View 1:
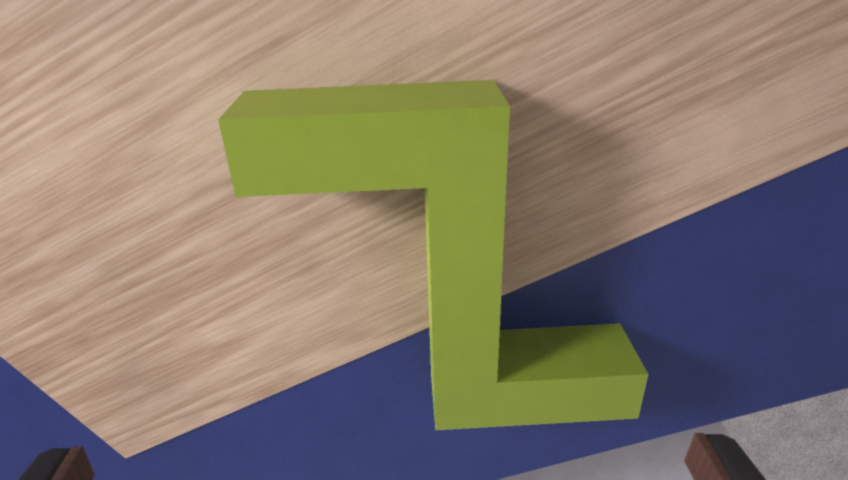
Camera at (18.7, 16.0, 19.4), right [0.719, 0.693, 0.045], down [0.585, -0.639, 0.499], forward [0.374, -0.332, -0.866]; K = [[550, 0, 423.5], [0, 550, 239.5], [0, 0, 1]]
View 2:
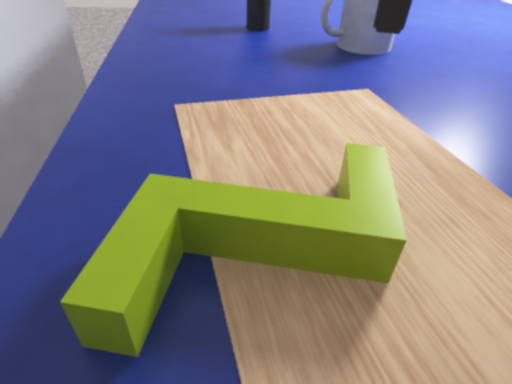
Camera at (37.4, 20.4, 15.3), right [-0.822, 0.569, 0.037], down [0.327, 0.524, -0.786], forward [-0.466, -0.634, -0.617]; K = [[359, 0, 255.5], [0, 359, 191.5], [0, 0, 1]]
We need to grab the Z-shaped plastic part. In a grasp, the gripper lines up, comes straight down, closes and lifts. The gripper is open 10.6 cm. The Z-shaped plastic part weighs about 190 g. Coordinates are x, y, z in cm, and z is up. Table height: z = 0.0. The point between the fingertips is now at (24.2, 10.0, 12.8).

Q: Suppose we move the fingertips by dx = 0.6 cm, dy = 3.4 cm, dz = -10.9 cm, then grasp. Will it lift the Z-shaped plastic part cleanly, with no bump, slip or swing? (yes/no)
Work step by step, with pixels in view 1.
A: Open fingertips: (317, 135) and (634, 137)
Their height above the table: 1.9 cm
Way in: a finger hits the Z-shaped plastic part at (310, 138).
Answer: no
